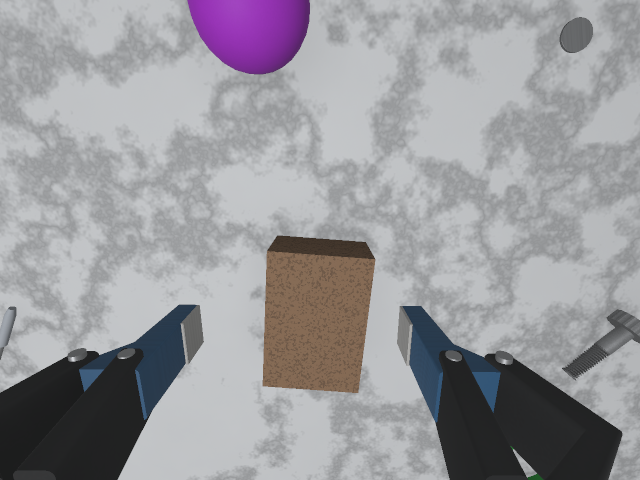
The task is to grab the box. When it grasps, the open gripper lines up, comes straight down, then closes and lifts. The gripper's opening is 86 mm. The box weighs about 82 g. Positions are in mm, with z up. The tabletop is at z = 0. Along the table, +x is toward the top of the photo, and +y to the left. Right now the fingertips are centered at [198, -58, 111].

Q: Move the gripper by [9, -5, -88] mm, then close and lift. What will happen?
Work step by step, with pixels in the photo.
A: Open fingertips: [256, 248] and [375, 248]
Their height above the table: 23 mm
Way in: clear.
The fingers overlap it by 22 mm from their tips.
Width at the pads: 70 mm
Once gripped, the pads press on it head-on.
Weight: about 82 g
Center of mass: [316, 311], 50 mm horizontally from the middle of where it's gripped
The pads can hold that.
Answer: It's held firmly, and lifts cleanly.

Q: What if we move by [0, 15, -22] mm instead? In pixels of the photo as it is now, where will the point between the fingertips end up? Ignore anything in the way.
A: [273, 300]

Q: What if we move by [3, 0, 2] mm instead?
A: [299, 320]

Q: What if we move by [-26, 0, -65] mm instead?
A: [307, 307]

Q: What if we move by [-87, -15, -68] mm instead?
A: [329, 381]
